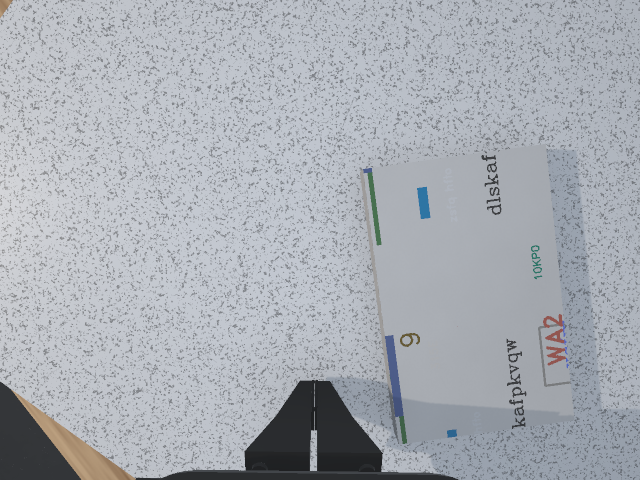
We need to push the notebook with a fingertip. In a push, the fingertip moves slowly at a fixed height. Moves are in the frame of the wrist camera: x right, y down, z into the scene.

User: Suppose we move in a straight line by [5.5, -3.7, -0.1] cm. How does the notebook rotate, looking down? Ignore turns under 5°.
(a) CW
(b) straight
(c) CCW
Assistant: b
